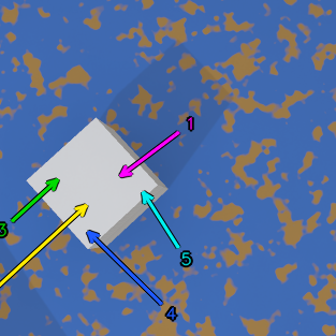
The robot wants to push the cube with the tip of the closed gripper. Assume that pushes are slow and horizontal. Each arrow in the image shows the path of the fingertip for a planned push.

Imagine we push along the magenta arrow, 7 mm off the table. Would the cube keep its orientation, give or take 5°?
Yes.

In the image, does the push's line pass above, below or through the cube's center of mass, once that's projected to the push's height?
Through it

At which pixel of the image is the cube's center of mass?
[101, 185]

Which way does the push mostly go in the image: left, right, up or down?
left

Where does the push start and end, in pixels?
From [178, 132] to [121, 175]
